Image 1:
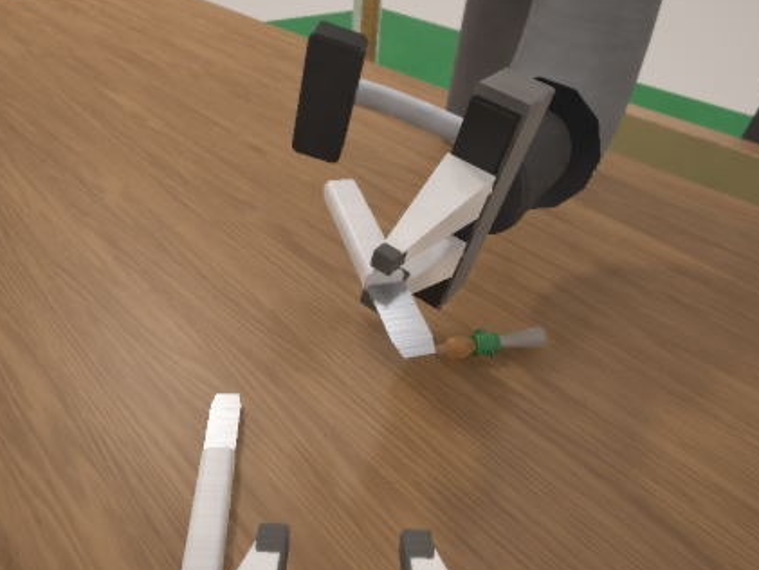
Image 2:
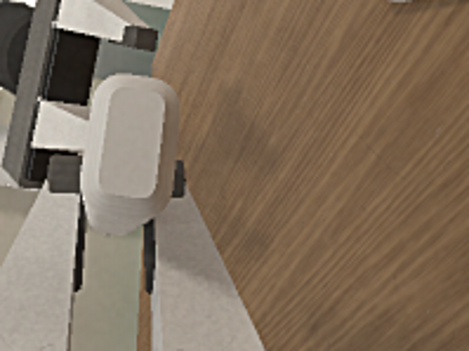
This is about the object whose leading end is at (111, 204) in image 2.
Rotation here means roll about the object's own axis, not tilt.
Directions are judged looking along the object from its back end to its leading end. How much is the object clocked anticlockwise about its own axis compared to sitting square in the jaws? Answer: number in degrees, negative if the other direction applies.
-6
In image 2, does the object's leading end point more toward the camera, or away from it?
Away
